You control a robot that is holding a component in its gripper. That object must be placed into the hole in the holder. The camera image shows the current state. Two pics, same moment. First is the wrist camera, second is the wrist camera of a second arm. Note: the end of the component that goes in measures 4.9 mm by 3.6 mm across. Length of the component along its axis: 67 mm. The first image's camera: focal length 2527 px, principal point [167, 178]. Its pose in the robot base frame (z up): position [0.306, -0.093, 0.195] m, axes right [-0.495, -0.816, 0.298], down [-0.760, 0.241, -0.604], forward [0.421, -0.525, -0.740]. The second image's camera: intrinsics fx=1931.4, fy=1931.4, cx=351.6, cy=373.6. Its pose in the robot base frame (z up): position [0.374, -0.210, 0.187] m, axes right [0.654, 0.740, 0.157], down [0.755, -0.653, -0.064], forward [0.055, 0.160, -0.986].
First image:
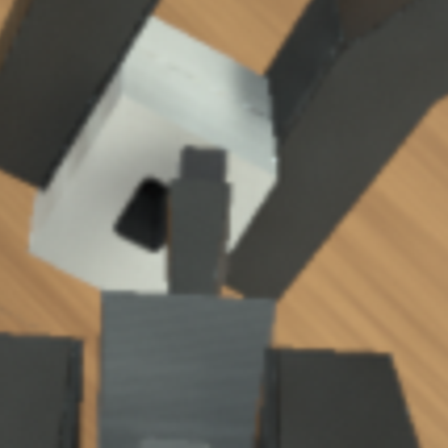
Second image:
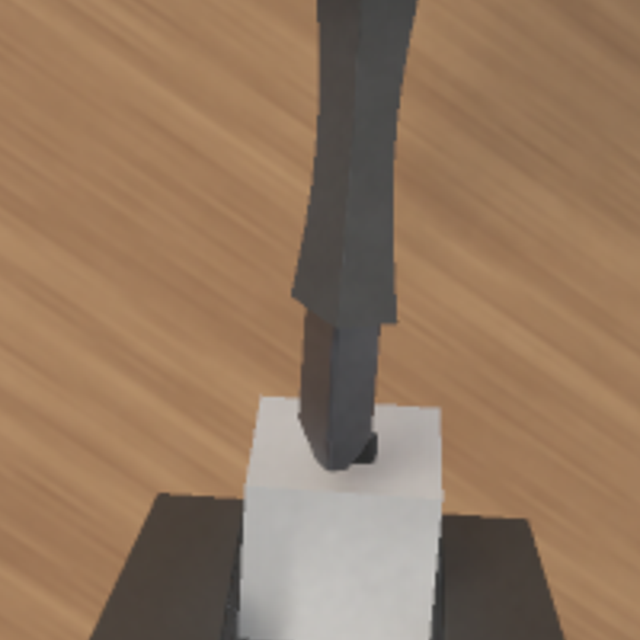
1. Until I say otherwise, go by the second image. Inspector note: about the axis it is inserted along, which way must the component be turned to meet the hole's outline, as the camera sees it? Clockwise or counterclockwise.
clockwise
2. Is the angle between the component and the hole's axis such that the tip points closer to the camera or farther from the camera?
Closer
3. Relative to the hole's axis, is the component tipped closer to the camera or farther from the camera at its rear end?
Farther
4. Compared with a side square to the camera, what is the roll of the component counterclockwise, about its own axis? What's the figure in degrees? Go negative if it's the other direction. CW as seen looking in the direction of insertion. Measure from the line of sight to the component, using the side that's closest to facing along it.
+27
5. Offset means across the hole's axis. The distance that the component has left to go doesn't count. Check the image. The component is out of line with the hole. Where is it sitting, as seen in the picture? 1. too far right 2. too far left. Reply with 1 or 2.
2
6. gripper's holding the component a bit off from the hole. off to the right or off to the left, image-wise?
to the left
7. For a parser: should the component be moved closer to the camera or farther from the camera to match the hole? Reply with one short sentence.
It should be moved farther from the camera.
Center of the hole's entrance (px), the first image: [151, 215]
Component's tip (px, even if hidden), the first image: [204, 160]
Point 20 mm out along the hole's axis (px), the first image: [148, 325]
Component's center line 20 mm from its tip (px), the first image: [193, 287]
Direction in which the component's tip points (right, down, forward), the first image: [0.05, -0.44, 0.90]
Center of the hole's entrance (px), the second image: [347, 445]
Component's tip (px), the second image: [331, 465]
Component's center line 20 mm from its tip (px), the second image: [352, 177]
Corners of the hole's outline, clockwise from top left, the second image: [319, 426], [377, 430], [376, 464], [315, 460]
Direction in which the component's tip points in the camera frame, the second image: [-0.07, 0.95, 0.32]
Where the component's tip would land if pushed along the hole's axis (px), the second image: [330, 484]
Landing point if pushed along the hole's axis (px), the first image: [204, 153]
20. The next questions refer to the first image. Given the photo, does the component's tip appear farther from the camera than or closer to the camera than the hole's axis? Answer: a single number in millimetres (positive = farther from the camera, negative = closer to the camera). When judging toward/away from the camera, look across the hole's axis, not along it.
-5.0
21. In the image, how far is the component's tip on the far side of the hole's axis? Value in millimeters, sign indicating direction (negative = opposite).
-5.0
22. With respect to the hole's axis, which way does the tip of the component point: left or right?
Right
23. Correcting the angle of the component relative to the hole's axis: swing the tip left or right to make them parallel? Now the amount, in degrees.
3° left
